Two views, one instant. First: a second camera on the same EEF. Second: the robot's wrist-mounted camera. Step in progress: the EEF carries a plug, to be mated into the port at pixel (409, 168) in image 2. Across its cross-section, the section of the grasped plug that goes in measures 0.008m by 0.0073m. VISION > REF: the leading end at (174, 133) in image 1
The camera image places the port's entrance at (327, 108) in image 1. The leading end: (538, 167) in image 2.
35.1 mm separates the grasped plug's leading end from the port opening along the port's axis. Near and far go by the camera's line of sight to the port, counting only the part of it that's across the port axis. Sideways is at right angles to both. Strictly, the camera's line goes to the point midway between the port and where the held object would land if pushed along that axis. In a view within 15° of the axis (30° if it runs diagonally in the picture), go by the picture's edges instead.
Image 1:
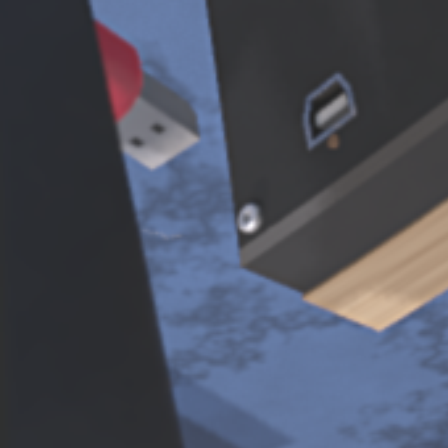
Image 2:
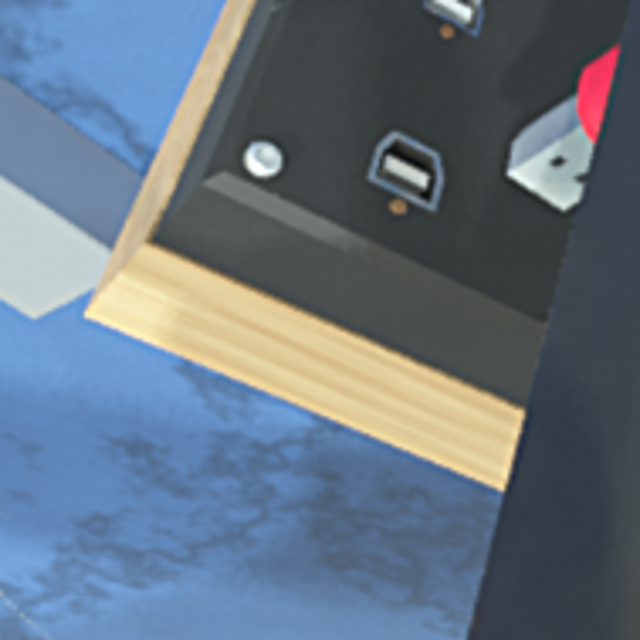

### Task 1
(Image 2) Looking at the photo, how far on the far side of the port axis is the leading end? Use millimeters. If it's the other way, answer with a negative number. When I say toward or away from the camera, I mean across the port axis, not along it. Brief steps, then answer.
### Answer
Image 2: leading end at (538, 167), port at (409, 168)
Image 1: leading end at (174, 133), port at (327, 108)
Let g be the gap along the axis, d the offset away from image 2's camera, and s the offset downward in image 2
s ≈ 10.8 mm
In image 2 it looks 9.6 mm out along the axis: 0.69 g + 0.72 d - 0.03 s = 9.6
In image 1 it looks 12.1 mm across the axis (down is positive): -0.87 d - 0.49 s = 12.1
Solving: g = 35.2 mm, d = -20.0 mm
Final answer: -20.0

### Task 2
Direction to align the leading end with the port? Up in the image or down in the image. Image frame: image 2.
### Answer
up

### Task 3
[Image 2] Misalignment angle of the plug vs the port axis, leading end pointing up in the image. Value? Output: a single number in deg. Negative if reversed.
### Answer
8

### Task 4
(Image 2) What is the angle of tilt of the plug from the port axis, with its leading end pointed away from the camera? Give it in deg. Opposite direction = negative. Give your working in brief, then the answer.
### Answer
Leading end at (538, 167)
10 mm back along its center line: (601, 126)
If it were straight, that would be at (590, 119)
The difference has a component of 3.9 px away from the camera
At about 6.11 px/mm, that's 3.9 / 6.11 = 0.6 mm
Its tail end leans asin(0.6 / 10) = 3° that way, so its leading end points towards the camera
Final answer: -3
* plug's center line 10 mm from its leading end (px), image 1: (121, 97)
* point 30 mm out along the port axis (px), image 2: (531, 44)
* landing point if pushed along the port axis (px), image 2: (381, 313)
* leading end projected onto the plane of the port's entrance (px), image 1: (359, 222)
